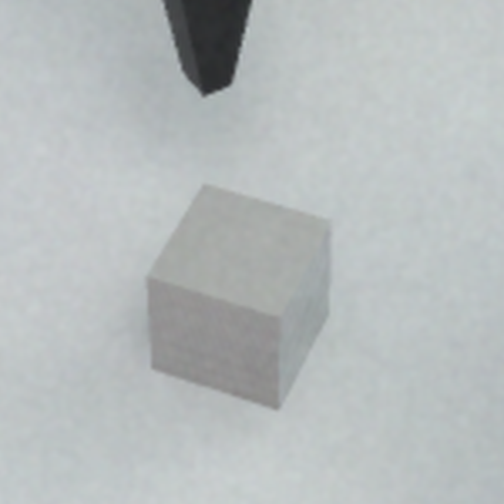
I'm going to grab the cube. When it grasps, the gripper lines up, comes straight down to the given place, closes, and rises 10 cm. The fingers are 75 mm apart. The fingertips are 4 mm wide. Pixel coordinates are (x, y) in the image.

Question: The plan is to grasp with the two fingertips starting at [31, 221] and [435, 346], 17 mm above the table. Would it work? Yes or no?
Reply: Yes
